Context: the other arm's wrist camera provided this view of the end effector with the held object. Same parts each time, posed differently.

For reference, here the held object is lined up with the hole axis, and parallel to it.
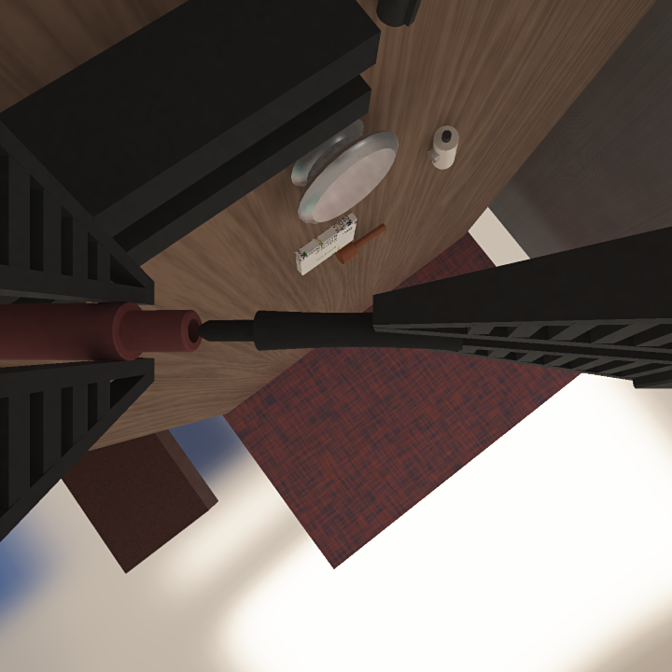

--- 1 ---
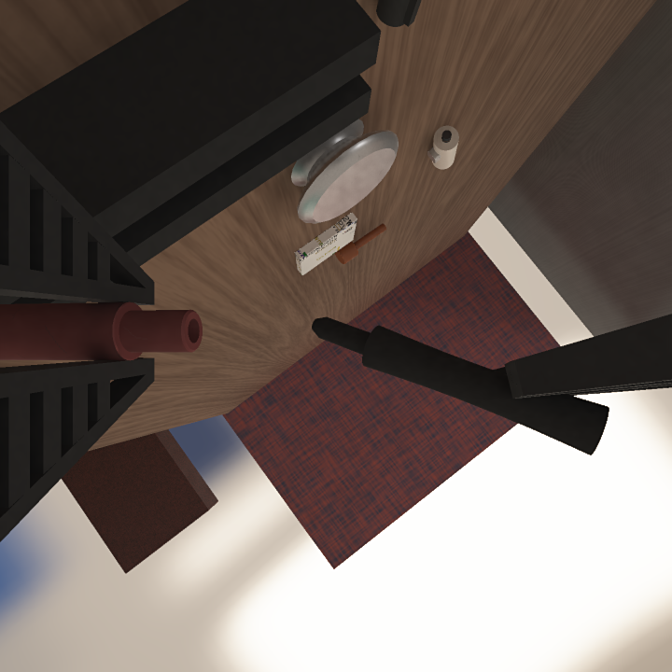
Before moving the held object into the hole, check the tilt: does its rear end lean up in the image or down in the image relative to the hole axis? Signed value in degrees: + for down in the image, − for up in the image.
19
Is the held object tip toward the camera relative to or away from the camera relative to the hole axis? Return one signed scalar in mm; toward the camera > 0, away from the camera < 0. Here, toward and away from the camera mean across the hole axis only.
0.2
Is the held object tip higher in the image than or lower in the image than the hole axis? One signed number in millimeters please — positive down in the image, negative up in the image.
-1.0
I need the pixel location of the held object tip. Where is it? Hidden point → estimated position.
(315, 324)
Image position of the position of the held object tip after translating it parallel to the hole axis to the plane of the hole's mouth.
(193, 325)

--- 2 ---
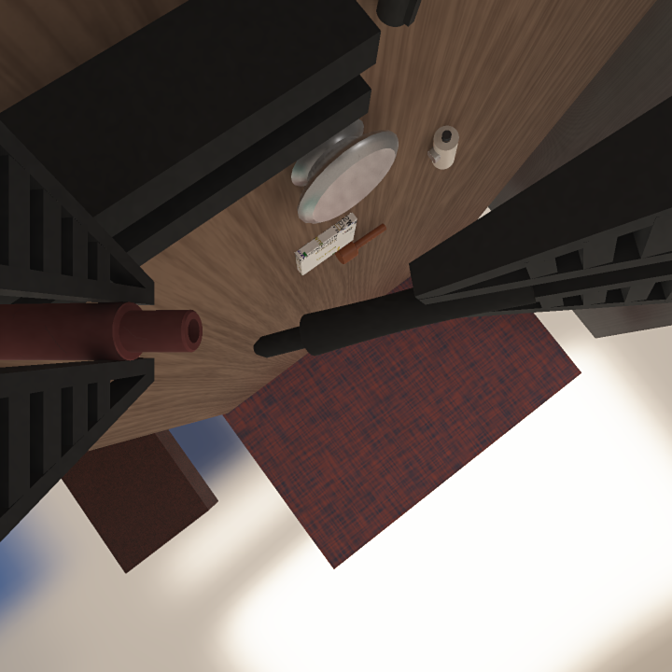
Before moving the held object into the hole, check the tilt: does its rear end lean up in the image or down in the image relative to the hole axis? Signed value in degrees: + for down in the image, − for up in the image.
-13
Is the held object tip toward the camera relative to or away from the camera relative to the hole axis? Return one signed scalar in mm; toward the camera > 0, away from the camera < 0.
0.4
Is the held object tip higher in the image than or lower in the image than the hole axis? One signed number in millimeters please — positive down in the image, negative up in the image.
3.2
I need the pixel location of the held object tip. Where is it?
(257, 349)
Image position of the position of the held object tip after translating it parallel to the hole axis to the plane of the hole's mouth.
(192, 349)

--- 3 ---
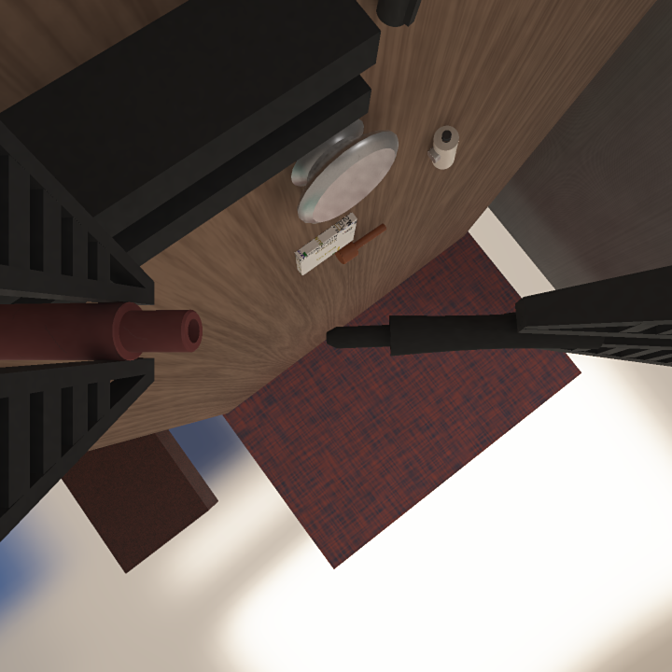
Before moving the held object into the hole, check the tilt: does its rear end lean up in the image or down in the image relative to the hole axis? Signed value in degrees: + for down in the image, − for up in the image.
-2
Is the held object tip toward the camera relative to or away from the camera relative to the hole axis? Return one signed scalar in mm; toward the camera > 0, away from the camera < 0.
-1.8
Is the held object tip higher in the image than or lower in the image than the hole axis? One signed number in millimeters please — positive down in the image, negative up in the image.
1.4
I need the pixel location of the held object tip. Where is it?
(326, 338)
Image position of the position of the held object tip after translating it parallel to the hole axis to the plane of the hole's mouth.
(198, 338)

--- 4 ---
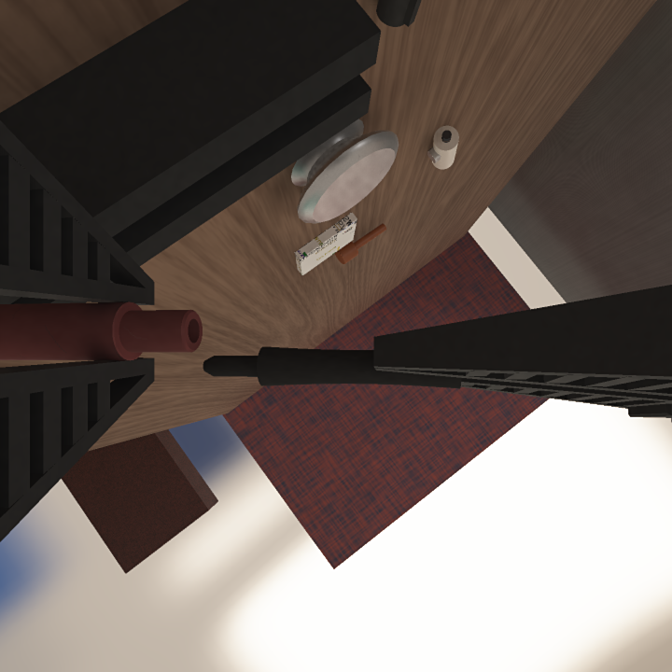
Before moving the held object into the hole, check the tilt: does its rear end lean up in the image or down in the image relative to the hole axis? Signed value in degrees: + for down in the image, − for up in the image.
0
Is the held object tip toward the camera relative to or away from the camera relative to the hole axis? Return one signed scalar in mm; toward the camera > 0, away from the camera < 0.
-2.3
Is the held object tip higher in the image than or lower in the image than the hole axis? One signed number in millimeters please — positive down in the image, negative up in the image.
6.3
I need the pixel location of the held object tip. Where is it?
(205, 365)
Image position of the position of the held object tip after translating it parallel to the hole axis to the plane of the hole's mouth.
(199, 365)

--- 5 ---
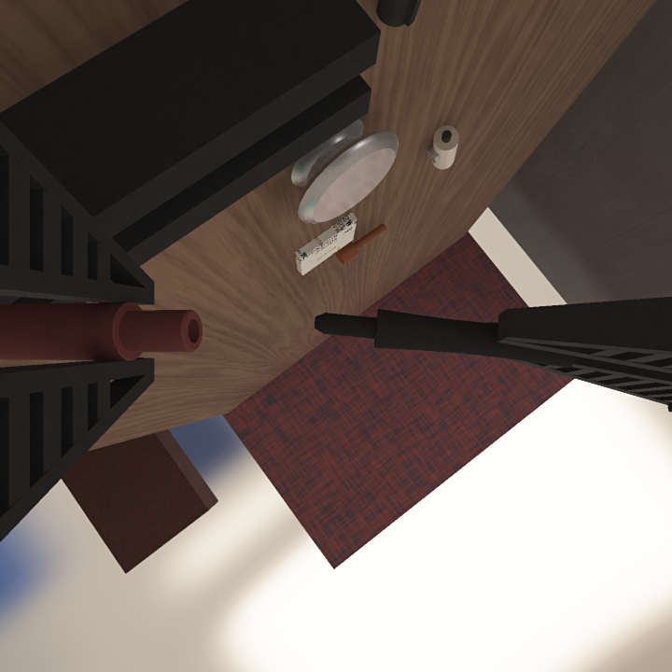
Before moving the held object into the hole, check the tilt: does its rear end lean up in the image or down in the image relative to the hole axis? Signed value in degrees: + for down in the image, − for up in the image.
6
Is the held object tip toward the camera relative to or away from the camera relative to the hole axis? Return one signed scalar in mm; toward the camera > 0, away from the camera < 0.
-3.3
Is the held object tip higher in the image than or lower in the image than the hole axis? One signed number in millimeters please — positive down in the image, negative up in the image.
-1.4
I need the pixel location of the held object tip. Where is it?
(315, 322)
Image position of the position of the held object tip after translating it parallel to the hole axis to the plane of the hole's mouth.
(202, 323)

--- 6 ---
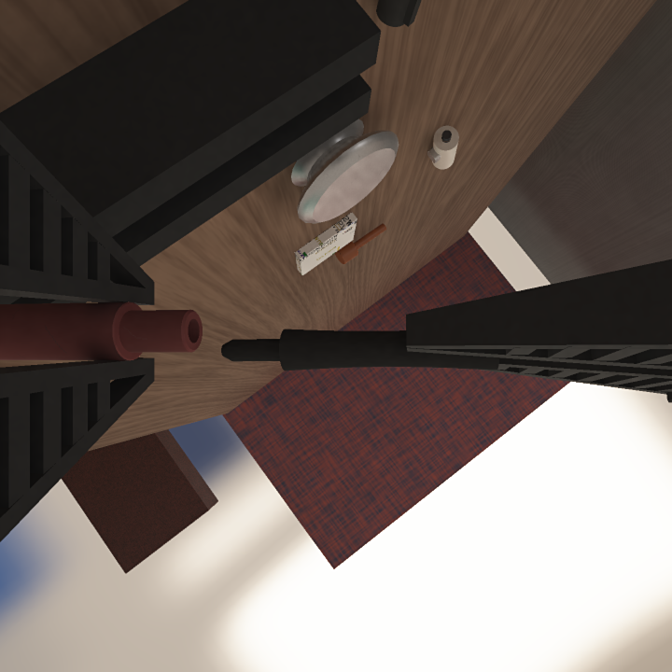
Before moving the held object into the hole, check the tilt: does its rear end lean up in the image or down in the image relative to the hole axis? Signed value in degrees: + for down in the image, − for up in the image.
-1
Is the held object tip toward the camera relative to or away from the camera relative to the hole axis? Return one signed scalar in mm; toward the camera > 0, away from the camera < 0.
1.7
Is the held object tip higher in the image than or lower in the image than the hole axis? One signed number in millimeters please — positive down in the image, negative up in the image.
3.4
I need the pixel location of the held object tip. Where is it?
(223, 350)
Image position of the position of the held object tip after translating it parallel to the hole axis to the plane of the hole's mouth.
(189, 350)

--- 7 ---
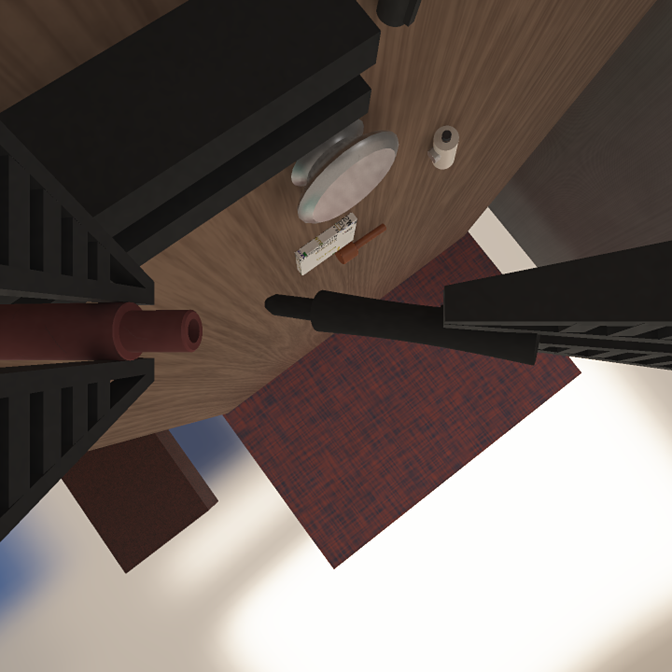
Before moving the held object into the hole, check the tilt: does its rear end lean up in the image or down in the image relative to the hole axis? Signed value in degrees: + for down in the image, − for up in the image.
8
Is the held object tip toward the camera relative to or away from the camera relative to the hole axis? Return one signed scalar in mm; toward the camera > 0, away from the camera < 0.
-2.5
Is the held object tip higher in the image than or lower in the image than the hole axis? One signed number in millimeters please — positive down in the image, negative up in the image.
-4.7
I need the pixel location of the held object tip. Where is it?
(268, 303)
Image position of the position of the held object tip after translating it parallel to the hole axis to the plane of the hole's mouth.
(199, 304)
